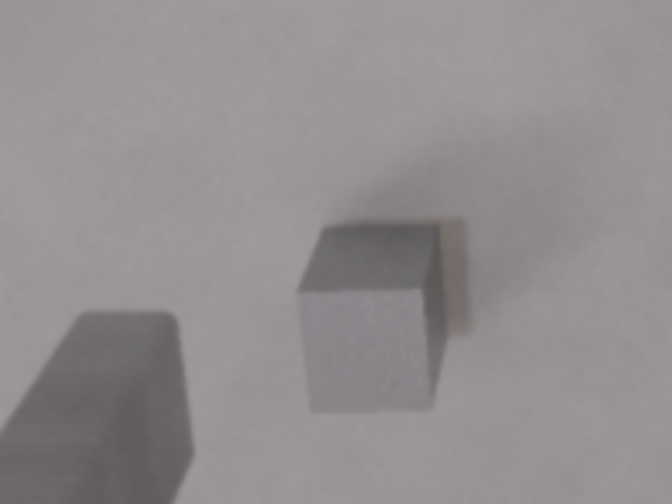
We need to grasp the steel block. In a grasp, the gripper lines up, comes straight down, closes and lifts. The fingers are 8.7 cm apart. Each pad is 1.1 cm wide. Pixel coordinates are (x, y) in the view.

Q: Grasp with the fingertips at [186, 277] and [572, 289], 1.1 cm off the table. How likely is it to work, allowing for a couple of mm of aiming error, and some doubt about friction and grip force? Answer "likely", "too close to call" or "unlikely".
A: likely
